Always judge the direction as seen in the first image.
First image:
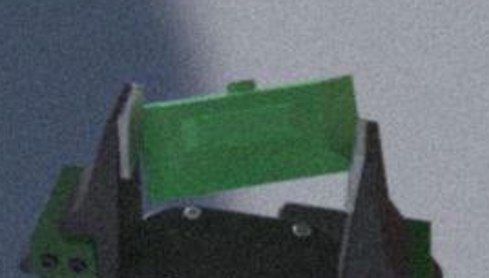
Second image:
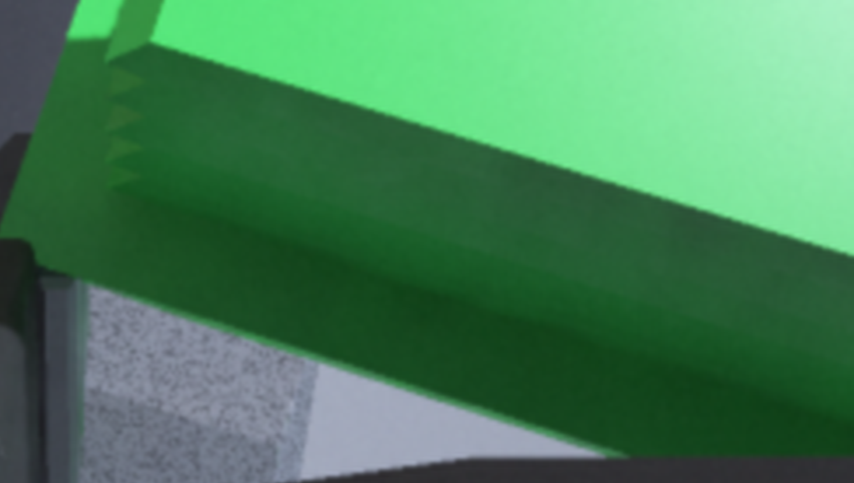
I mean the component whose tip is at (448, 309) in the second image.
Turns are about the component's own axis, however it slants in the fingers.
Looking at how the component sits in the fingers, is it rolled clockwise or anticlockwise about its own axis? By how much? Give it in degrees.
Anticlockwise, 18 degrees
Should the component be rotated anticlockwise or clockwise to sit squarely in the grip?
Clockwise
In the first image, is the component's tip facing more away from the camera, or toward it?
Toward
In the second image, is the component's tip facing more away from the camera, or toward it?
Away
